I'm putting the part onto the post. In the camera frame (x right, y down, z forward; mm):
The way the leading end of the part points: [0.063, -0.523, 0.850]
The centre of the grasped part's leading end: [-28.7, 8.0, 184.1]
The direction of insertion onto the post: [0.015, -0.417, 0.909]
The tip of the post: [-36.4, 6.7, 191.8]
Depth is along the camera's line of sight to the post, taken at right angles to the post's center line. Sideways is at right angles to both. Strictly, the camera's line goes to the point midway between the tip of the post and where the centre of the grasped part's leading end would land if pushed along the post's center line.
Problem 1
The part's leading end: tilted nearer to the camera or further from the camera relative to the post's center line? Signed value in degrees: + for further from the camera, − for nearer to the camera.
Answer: -7.5
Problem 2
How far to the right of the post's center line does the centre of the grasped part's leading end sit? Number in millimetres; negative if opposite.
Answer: 6.5
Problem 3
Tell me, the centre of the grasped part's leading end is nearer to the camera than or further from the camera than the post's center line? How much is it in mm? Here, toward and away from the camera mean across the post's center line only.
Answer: Nearer, 4.8 mm
